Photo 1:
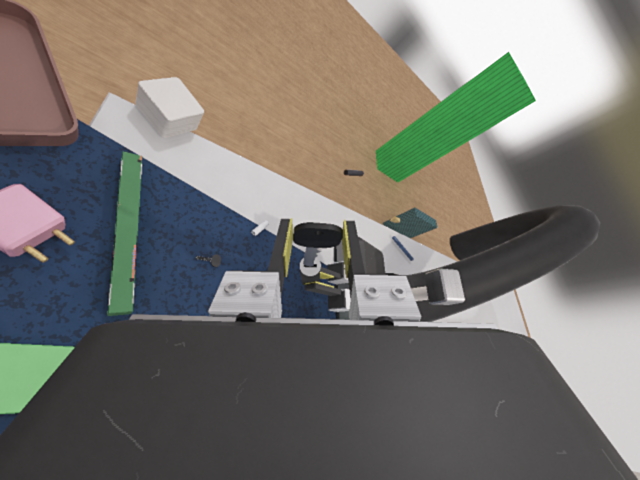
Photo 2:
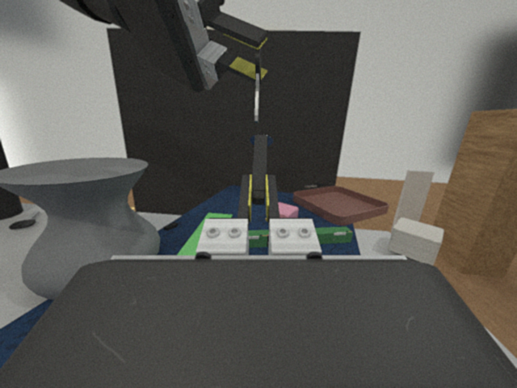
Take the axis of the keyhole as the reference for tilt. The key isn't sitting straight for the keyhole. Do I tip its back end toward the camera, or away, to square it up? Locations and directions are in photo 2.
Away
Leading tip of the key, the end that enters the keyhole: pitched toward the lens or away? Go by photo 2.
Away
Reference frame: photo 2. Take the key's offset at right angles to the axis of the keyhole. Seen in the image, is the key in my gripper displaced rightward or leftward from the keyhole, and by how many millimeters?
Leftward, 4.1 mm
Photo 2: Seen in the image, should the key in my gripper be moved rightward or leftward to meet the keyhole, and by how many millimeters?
Rightward, 4.1 mm
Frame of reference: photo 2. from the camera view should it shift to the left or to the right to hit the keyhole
to the right
